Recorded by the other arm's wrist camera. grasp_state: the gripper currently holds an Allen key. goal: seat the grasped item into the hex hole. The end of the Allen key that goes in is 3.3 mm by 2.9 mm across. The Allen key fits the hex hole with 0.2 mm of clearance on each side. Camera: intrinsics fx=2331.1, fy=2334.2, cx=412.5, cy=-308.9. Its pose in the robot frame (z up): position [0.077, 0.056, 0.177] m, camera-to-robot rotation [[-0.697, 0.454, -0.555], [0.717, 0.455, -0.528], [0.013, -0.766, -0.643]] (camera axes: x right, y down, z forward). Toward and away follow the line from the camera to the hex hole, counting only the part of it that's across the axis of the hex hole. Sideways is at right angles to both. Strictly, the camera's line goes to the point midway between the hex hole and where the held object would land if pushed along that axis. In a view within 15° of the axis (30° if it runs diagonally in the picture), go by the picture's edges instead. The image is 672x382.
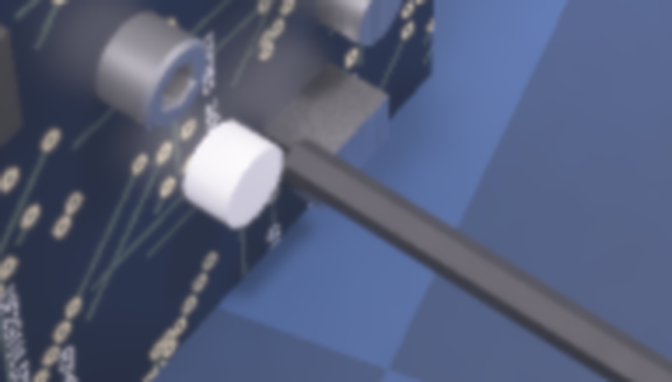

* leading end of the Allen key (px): [292, 156]
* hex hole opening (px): [179, 86]
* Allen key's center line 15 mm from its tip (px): [465, 262]
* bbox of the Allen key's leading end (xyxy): [280, 136, 305, 175]
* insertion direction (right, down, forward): [-0.81, -0.38, 0.44]
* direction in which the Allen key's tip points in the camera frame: [-0.81, -0.41, 0.42]
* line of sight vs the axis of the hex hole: 64°
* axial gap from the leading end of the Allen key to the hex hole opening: 0.0119 m
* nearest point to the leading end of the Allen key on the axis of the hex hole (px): [305, 161]
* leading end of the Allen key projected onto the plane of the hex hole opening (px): [165, 80]
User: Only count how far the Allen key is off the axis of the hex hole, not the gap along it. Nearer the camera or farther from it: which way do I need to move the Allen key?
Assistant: Farther from it.
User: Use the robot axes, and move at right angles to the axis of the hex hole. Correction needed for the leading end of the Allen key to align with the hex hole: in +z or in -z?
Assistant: -z
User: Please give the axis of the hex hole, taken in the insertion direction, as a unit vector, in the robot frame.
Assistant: [0.15, -0.99, 0.00]
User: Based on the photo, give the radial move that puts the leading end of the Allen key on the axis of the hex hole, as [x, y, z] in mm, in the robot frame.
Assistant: [-1.4, -0.2, -2.0]
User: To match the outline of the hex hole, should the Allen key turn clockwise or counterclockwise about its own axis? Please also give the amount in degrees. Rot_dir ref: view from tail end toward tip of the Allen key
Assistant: Hard to tell from this view: probably between 24° clockwise and 11° counterclockwise. I'd look again from closer, or from another side.
